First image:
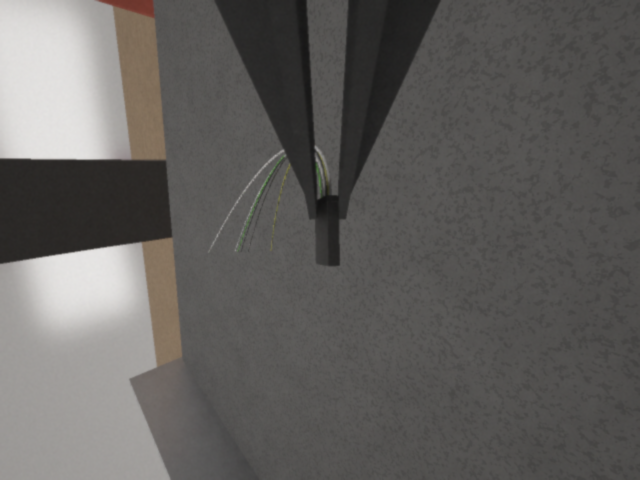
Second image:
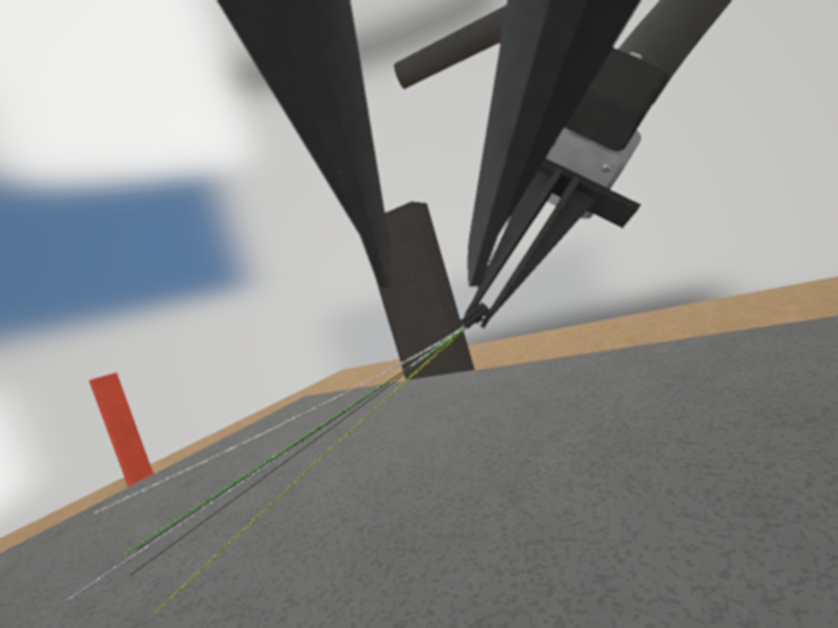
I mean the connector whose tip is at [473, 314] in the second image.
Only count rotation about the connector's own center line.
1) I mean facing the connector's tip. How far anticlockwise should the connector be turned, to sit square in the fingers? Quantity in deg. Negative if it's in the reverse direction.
+19
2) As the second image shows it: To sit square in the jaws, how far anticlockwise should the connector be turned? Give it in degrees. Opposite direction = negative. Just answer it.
+19
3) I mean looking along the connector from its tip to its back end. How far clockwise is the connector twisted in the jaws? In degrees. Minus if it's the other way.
+19
